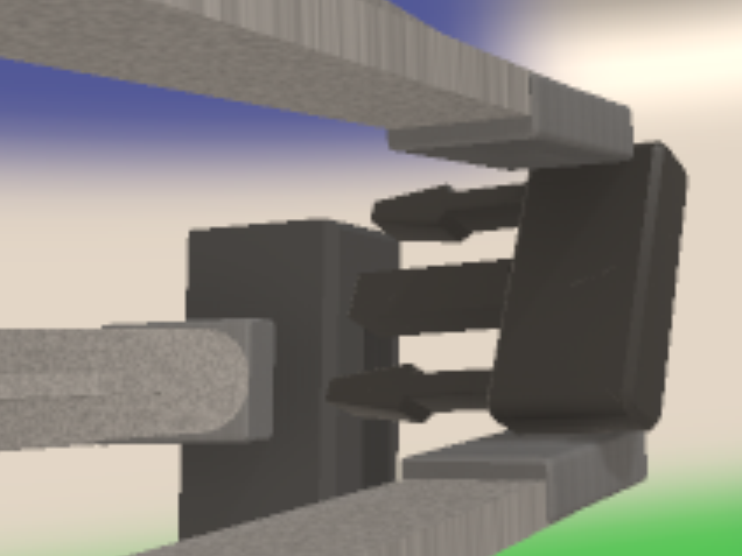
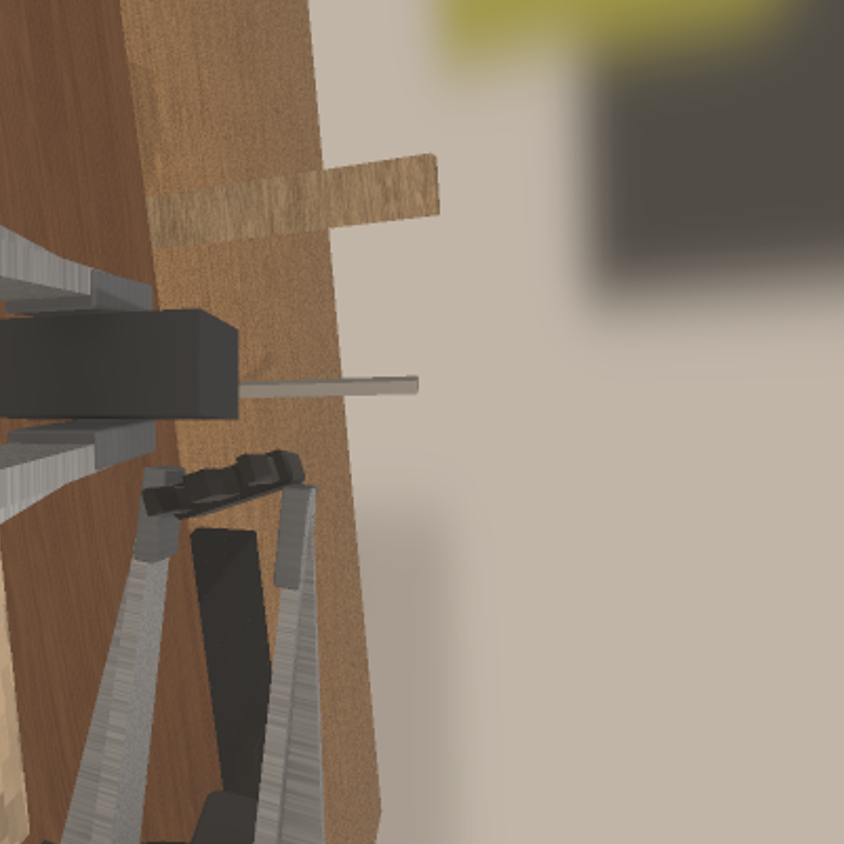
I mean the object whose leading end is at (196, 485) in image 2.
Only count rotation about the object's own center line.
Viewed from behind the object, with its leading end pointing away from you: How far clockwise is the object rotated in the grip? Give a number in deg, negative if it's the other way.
25
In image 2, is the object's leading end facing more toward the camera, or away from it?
Toward
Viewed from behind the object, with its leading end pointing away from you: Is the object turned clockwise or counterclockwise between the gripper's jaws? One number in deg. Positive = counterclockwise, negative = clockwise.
-25
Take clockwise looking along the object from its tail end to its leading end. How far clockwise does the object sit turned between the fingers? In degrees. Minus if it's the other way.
25
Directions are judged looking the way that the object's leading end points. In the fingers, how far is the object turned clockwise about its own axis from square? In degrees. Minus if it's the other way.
25
